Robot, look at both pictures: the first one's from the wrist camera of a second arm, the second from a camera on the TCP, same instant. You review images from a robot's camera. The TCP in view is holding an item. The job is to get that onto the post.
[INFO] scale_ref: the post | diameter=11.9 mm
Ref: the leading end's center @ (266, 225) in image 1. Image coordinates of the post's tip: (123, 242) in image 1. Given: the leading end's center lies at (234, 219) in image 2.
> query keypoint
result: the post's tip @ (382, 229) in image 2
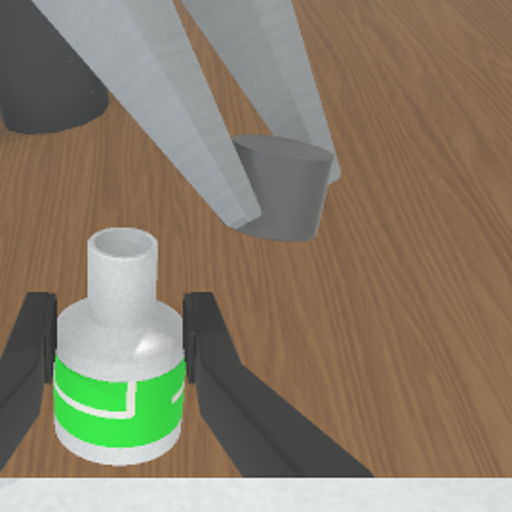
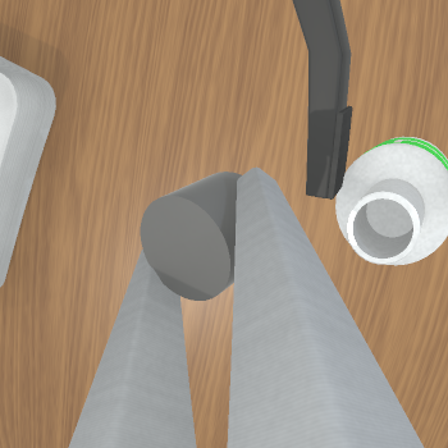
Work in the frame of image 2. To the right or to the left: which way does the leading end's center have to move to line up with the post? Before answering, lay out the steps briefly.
Leading end at (234, 219), post at (382, 229)
Gap along the axis ≈ 2.2 mm
Pushed straight on, it lands at (239, 216)
Its miss has a component of 144.4 px to the left
Scale that way ≈ 5.88 px/mm
Offset = 144.4 / 5.88 = 24.6 mm
Answer: Right
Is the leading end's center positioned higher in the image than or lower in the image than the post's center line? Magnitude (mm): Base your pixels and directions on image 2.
Higher, 0.1 mm
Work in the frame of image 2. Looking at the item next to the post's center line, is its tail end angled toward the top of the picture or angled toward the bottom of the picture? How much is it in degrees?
Down, 8 degrees
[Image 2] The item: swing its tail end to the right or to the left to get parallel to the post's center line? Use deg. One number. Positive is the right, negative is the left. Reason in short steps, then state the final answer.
Leading end at (234, 219)
10 mm back along its center line: (198, 240)
If it were straight, that would be at (205, 233)
The difference has a component of 8.4 px to the left
At about 5.86 px/mm, that's 8.4 / 5.86 = 1.4 mm
Its tail end leans asin(1.4 / 10) = 8° that way, so its leading end points to the right
Answer: 8
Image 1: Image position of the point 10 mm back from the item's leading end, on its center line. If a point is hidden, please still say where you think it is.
(278, 169)
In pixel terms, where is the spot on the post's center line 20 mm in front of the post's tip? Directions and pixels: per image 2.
(358, 270)
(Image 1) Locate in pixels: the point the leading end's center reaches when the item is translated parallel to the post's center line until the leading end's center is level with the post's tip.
(265, 237)
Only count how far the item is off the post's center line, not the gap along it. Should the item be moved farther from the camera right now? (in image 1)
No
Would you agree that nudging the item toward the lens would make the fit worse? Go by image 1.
No
